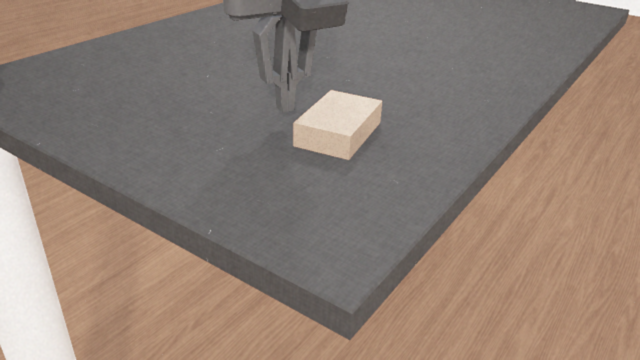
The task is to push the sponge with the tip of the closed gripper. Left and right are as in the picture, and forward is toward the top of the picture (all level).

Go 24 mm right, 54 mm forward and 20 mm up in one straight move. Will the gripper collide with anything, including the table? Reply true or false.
false
